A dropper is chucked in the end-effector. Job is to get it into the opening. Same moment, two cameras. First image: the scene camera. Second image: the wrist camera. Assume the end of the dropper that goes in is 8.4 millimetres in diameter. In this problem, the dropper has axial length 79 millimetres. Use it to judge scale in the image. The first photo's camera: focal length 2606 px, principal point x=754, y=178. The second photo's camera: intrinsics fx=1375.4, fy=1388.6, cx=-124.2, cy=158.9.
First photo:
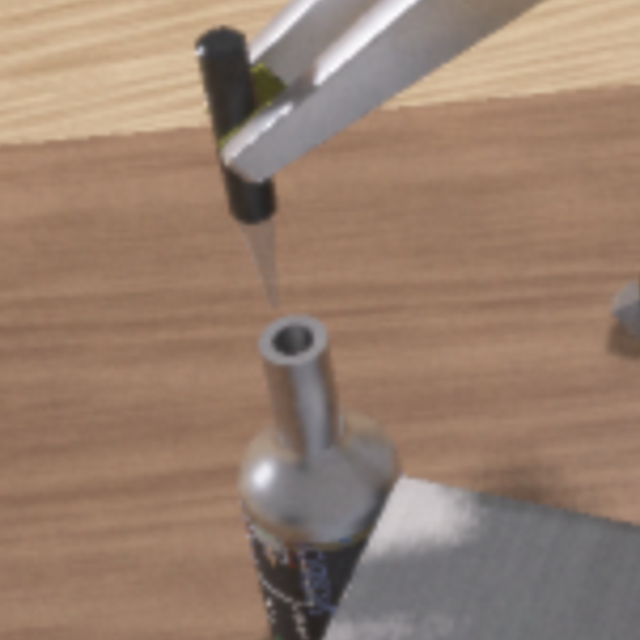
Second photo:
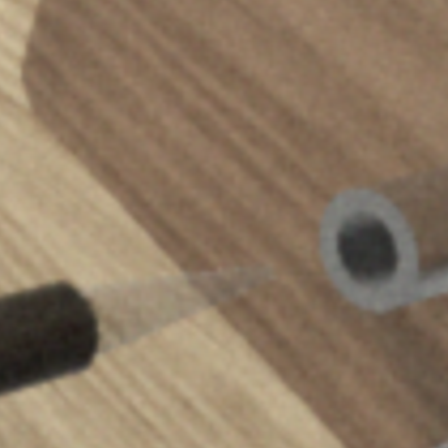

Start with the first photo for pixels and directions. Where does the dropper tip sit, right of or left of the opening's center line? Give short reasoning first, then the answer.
Tip at x=274, y=307, opening at x=293, y=339
Gap along the axis ≈ 13.1 mm
Pushed straight in, it lands at x=282, y=347
Its miss has a component of 12.0 px left
Scale that way ≈ 4.43 px/mm
Offset = 12.0 / 4.43 = 2.7 mm
=> Left
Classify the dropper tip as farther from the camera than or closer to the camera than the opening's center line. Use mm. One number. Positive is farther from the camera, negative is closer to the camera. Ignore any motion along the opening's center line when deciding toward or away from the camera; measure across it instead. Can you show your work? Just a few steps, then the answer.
The first photo: tip at x=274, y=307, opening at x=293, y=339
The second photo: tip at x=272, y=270, opening at x=366, y=250
Let g be the gap along the axis, d the offset away from the first photo's camera, and s the offset to the right in the first photo
s ≈ -2.7 mm
In the first photo it looks 7.9 mm out along the axis: 0.69 g + 0.72 d = 7.9
In the second photo it looks 11.3 mm out along the axis: 0.7 g - 0.51 d - 0.51 s = 11.3
Solving: g = 13.1 mm, d = -1.5 mm
=> -1.5
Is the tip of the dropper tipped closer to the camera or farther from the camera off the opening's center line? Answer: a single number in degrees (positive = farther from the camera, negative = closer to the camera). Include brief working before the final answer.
If it were straight, the dropper would be seen about 45° from end-on
It's seen about 45° from end-on
Its tail end leans 45 - 45 = 0°
=> 0
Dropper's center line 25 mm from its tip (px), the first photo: x=258, y=228
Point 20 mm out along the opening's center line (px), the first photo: x=281, y=279
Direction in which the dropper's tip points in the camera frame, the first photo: [0.02, 0.73, 0.68]
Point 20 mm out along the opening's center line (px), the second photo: x=248, y=284
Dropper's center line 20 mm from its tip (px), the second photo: x=146, y=305
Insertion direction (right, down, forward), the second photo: [0.87, -0.17, 0.46]
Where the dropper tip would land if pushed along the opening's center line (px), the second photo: x=347, y=249
